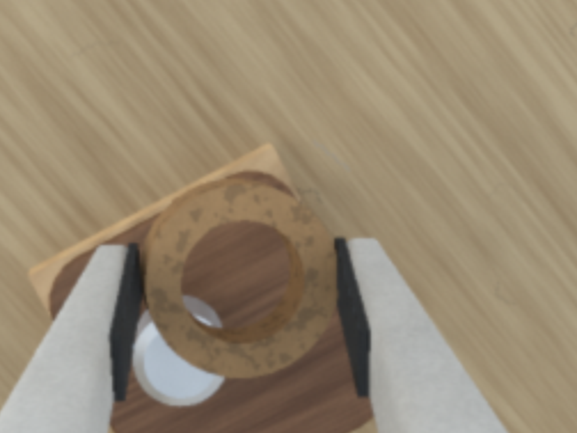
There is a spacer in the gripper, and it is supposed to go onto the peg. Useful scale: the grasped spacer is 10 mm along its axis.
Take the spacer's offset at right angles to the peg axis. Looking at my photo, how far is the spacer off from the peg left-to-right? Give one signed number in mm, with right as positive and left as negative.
+7.8 mm
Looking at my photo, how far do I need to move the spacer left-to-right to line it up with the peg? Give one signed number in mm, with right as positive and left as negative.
-7.8 mm
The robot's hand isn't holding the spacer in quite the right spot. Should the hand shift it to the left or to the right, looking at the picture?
It should shift it to the left.
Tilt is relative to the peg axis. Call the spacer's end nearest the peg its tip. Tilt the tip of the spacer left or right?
Right
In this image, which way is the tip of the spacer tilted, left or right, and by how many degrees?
Left, 6.5 degrees
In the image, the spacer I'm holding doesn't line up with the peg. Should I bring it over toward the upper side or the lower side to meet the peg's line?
lower
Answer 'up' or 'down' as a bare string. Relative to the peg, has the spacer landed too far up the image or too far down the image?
up
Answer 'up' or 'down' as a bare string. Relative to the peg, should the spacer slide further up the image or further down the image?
down
